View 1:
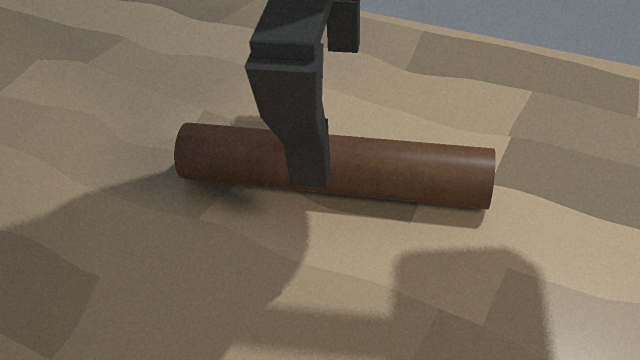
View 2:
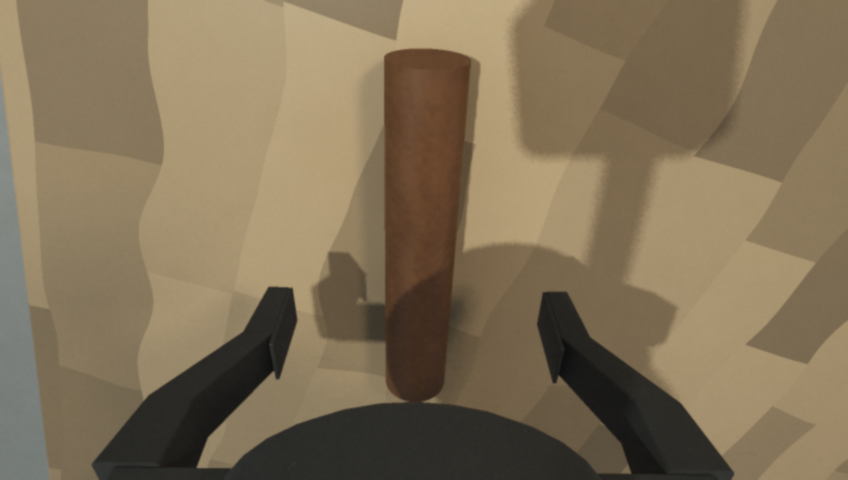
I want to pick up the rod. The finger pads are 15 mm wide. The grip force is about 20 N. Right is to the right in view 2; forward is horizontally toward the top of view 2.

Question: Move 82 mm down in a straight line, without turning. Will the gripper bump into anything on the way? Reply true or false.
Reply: true
